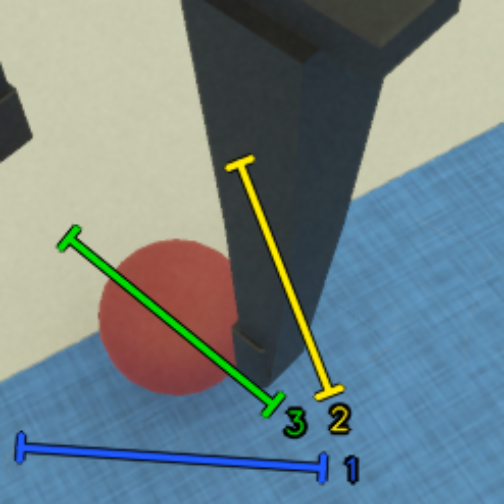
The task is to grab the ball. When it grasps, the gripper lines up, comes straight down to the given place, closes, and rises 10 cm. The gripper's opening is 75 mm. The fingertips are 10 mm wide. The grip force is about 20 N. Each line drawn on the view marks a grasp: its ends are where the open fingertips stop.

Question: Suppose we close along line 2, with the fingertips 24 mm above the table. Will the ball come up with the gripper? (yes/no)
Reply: no
